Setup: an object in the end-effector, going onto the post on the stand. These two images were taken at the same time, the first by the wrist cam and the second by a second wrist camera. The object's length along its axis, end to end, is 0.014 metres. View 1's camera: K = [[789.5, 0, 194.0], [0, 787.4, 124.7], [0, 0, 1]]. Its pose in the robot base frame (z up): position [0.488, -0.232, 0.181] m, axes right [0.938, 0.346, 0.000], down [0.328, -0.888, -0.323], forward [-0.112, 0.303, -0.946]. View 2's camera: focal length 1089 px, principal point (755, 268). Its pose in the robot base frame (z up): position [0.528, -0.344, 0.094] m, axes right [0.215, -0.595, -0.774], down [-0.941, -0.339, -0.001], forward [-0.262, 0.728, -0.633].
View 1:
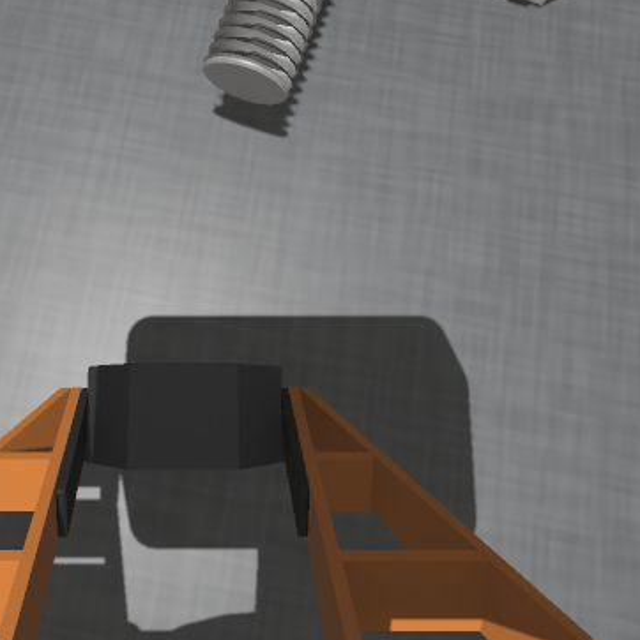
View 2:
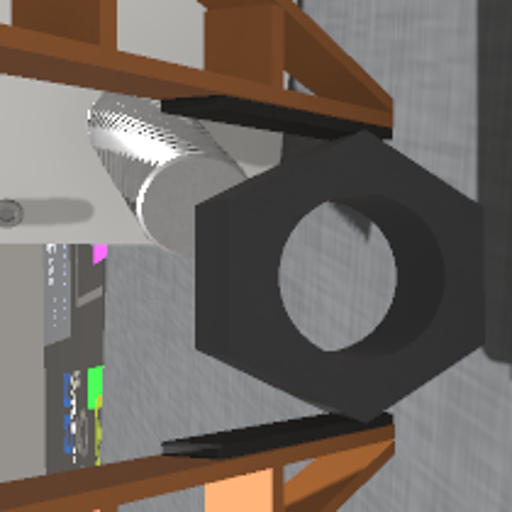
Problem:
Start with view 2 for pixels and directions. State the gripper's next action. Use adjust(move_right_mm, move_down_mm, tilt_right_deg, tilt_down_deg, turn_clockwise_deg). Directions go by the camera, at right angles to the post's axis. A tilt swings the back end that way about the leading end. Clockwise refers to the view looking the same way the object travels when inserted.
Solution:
adjust(-4.1, 5.6, -5, 19, 0)

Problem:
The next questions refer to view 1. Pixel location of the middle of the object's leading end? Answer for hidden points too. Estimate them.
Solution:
(184, 365)

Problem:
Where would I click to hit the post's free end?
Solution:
(244, 84)

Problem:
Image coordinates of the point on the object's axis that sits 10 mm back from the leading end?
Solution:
(184, 435)

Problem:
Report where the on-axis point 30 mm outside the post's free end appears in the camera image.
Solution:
(181, 250)

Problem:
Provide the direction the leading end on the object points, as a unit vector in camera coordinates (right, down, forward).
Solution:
[0.00, -0.95, 0.32]

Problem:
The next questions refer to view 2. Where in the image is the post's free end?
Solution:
(199, 207)

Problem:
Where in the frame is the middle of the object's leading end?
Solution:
(322, 276)

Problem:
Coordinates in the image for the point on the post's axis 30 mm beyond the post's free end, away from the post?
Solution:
(254, 281)

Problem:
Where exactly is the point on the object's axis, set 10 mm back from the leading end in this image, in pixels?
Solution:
(353, 276)

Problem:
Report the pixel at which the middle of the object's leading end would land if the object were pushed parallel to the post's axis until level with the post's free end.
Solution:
(222, 163)

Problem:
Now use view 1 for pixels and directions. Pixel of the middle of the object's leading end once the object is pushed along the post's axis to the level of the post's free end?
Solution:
(279, 101)

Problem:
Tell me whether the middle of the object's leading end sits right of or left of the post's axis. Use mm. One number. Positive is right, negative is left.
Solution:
7
